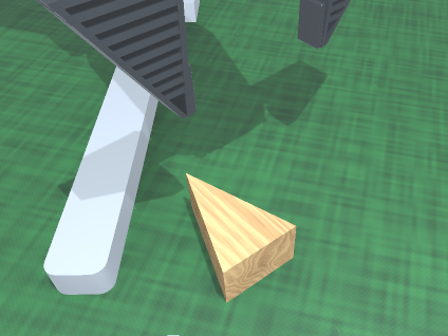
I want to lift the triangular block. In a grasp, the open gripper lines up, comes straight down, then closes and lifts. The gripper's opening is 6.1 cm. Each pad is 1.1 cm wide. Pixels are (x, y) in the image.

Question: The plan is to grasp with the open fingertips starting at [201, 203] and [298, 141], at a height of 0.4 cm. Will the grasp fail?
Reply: Yes.
